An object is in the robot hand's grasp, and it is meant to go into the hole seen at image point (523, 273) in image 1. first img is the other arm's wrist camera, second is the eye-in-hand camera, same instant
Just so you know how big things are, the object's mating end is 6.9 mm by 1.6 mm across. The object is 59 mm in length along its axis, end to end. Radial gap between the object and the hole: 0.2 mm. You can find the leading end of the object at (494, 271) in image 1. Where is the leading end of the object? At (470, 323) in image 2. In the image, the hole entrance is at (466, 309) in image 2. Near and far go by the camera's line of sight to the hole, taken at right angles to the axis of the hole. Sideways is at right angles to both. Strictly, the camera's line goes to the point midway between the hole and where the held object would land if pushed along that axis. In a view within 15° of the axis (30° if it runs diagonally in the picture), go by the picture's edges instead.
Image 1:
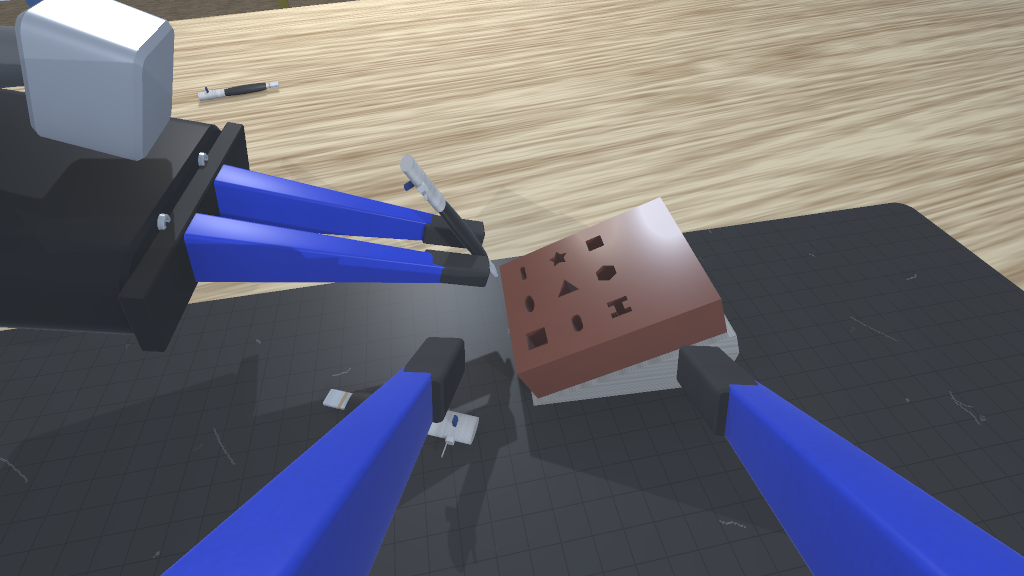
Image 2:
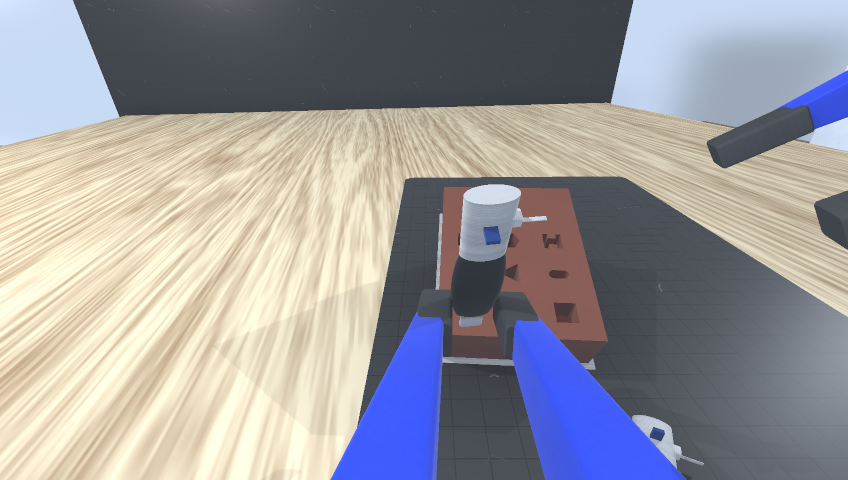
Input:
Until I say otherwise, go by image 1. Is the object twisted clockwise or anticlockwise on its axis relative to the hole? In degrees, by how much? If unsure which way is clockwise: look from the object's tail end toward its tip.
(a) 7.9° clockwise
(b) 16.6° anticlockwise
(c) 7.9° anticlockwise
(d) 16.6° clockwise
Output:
c
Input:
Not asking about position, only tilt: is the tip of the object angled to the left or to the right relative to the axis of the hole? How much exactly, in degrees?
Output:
Right, 2.6°
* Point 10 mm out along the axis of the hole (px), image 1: (513, 257)
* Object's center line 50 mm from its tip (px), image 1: (422, 182)
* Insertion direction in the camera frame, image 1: [0.42, 0.59, 0.69]
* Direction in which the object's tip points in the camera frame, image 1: [0.45, 0.57, 0.69]
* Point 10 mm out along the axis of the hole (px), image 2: (468, 294)
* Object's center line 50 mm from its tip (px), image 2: (487, 224)
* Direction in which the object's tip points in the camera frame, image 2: [0.03, 0.57, 0.82]
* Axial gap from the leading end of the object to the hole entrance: 7.8 mm
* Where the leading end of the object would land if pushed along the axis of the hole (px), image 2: (468, 334)
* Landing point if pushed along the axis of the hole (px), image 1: (503, 283)
